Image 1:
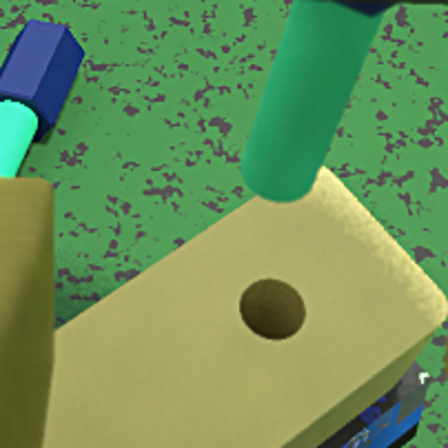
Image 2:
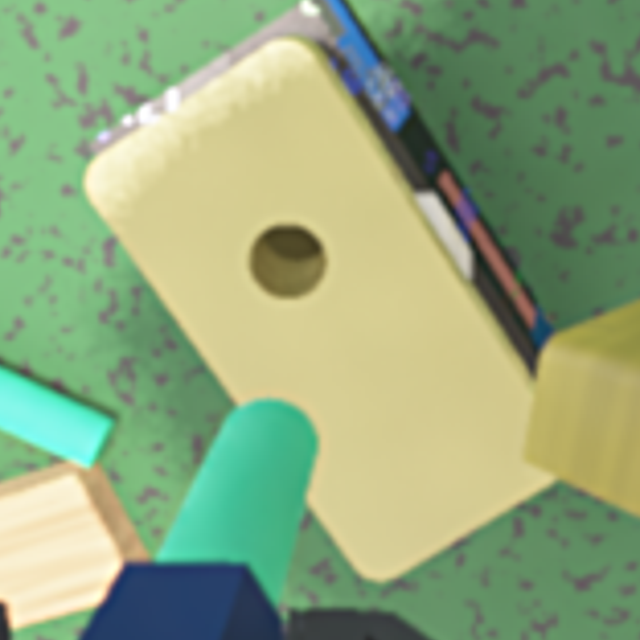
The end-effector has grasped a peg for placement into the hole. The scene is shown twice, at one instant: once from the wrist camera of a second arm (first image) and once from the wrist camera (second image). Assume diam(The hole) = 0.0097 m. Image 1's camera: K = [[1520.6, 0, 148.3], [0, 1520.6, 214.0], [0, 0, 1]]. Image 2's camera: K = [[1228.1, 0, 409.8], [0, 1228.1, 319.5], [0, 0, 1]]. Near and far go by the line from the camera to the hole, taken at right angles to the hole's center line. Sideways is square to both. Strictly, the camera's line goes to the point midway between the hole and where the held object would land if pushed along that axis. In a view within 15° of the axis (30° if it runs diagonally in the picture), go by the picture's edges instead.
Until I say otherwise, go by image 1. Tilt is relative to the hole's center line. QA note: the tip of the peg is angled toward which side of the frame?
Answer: Right
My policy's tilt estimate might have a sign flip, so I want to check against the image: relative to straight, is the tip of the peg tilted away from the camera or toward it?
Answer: The tip is tilted toward the camera.
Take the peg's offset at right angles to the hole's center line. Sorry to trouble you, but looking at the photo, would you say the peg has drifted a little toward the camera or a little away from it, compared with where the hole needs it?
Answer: toward
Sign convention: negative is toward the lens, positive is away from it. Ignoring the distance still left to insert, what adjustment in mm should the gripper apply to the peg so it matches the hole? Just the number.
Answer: 4.7
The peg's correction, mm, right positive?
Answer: 7.0 mm
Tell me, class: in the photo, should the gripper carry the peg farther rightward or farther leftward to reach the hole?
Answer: It should carry it farther rightward.
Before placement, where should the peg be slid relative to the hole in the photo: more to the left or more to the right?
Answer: It should be slid more to the right.
